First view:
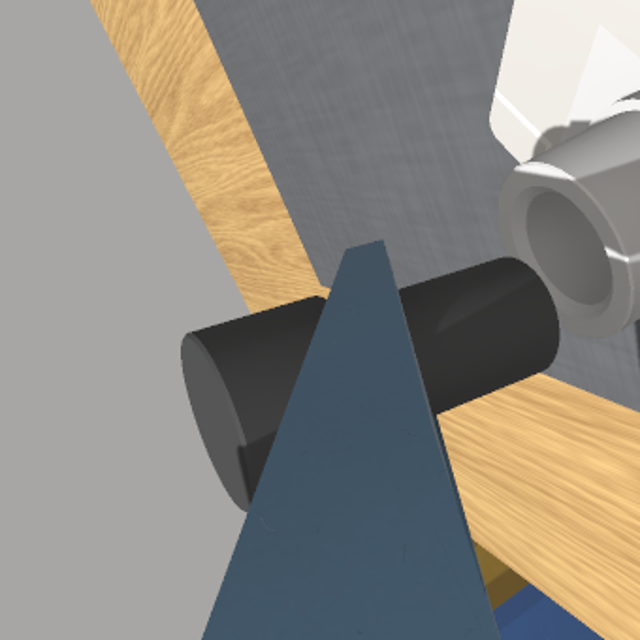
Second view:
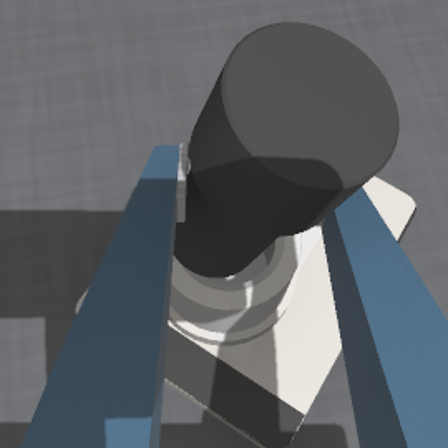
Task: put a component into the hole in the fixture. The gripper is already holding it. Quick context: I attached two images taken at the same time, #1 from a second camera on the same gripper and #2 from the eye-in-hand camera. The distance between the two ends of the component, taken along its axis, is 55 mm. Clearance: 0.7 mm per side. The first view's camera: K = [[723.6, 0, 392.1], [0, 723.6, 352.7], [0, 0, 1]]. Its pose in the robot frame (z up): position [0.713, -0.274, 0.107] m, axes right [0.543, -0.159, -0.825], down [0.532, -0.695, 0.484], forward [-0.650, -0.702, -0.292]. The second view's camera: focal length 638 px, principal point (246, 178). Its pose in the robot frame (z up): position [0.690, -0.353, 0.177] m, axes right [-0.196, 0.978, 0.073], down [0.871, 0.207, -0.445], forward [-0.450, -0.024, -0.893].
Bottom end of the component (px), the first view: (517, 316)
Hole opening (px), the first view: (558, 254)
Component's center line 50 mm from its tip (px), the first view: (246, 413)
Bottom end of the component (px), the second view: (213, 230)
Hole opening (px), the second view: (229, 236)
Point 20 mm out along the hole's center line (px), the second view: (234, 201)
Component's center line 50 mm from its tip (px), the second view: (301, 116)
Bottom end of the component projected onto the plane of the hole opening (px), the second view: (211, 252)
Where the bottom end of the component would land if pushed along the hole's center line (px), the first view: (576, 280)
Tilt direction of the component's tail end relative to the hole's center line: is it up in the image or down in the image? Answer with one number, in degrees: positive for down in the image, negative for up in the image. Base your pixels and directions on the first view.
-9.6
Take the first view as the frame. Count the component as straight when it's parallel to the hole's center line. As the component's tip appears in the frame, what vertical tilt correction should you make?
Tip tilted up
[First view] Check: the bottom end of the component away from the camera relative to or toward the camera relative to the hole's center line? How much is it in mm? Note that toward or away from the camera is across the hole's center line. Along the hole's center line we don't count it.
Toward, 1 mm
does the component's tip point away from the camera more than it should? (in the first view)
yes
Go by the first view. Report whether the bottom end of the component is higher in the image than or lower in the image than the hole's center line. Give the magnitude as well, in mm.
Lower, 6 mm
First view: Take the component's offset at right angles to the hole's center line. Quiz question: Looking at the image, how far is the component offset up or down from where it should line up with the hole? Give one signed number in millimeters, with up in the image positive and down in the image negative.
-6 mm
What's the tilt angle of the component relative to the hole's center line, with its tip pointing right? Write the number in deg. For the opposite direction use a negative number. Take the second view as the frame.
-13.4
